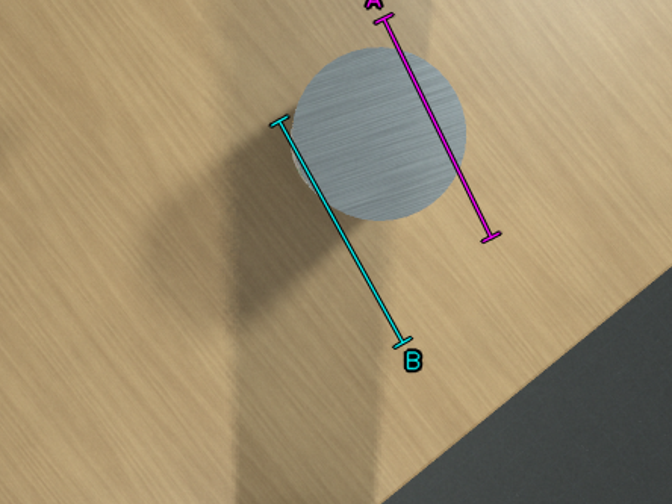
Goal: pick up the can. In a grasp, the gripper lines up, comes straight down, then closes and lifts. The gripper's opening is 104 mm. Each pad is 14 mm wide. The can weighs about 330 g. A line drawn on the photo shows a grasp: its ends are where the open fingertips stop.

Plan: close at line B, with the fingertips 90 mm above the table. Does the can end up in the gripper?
No.
